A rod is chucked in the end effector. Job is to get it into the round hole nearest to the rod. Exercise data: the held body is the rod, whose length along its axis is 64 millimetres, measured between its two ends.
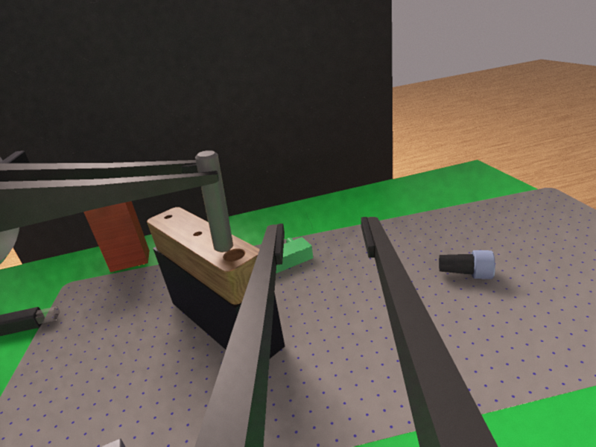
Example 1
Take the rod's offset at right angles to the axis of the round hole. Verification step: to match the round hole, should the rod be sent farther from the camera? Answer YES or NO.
NO

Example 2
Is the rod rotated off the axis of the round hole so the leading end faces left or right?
Left

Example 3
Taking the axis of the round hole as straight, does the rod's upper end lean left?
No

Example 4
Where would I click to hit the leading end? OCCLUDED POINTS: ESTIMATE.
(223, 248)

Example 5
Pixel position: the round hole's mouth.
(234, 254)

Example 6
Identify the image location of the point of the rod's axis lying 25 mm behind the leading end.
(217, 214)

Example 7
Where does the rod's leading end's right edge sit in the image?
(231, 246)

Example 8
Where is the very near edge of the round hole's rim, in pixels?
(235, 260)

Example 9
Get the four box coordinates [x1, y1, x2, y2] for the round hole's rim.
[223, 248, 244, 260]

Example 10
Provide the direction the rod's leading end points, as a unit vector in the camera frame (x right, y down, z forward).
[0.07, 0.87, 0.49]

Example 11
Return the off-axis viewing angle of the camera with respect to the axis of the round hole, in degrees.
58 degrees

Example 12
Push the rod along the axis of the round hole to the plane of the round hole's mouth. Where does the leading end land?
(225, 254)

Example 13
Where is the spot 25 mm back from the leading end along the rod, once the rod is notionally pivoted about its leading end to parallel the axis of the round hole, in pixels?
(215, 214)
